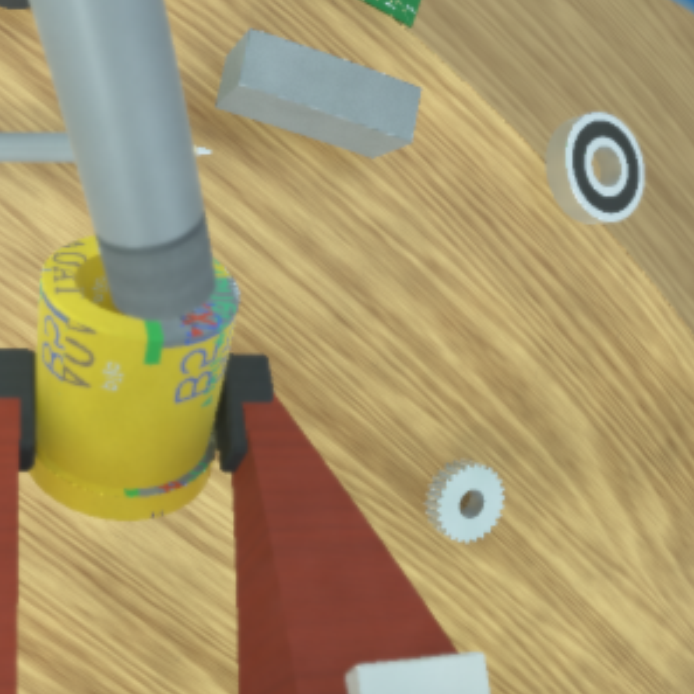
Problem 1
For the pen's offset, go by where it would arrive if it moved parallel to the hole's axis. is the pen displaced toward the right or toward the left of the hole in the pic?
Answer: toward the right

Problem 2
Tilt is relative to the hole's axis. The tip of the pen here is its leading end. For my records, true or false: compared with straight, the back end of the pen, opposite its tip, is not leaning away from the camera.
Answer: True

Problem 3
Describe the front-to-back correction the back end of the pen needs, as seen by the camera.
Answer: Leaning away from the camera

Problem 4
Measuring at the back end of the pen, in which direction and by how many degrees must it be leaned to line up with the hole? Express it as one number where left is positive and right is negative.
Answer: -16°

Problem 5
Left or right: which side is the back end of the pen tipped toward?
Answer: Left

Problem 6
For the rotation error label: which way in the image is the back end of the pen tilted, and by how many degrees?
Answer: Left, 16°

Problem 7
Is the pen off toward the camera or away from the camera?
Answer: toward the camera

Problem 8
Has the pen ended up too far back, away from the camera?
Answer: No

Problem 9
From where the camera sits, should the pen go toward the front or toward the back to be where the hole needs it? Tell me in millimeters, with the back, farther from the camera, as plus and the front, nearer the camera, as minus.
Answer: +23.8 mm
